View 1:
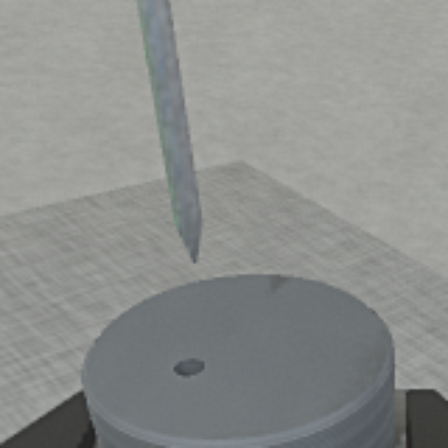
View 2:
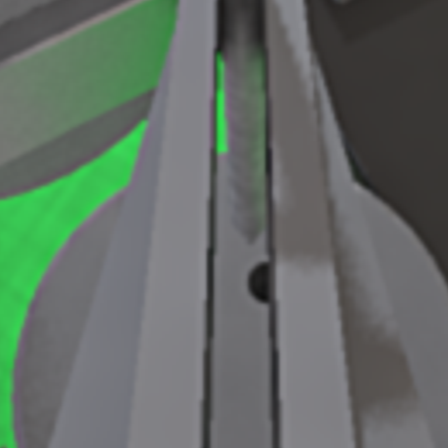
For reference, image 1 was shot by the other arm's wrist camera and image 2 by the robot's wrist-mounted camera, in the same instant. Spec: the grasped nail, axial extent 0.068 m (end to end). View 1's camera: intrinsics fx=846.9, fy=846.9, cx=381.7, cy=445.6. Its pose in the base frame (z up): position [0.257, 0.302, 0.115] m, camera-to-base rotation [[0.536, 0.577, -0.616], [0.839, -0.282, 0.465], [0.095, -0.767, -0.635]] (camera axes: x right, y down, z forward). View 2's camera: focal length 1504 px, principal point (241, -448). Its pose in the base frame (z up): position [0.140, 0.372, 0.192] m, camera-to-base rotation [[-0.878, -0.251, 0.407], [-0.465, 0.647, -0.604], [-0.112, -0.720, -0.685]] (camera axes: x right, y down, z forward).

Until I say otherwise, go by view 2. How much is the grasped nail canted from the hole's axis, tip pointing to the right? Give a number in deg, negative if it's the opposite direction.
+0.1
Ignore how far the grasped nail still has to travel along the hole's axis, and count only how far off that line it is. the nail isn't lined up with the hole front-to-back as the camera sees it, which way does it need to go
back, away from the camera
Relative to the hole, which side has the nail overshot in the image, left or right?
Left
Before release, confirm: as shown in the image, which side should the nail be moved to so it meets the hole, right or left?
Right
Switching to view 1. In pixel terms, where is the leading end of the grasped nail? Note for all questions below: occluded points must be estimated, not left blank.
(195, 261)
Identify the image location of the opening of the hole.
(189, 367)
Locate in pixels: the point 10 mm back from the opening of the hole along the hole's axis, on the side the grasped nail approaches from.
(175, 294)
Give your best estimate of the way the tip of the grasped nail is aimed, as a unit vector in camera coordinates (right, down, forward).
[0.01, 0.77, 0.64]
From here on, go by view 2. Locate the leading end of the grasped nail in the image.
(251, 242)
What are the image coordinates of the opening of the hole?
(268, 282)
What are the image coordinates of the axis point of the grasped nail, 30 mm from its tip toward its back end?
(242, 41)
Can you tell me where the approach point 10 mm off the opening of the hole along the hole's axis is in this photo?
(266, 229)
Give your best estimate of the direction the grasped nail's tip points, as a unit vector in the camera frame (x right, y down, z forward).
[0.02, 0.76, 0.65]
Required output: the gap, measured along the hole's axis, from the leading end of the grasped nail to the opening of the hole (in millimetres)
13 mm
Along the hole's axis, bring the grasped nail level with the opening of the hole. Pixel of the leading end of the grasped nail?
(253, 313)
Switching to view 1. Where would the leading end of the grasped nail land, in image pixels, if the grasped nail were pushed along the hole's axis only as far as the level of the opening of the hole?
(211, 359)
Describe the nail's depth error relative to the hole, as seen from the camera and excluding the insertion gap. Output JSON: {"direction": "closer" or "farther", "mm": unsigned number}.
{"direction": "farther", "mm": 1}
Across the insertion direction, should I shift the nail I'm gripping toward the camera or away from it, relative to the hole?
I should shift it toward the camera.
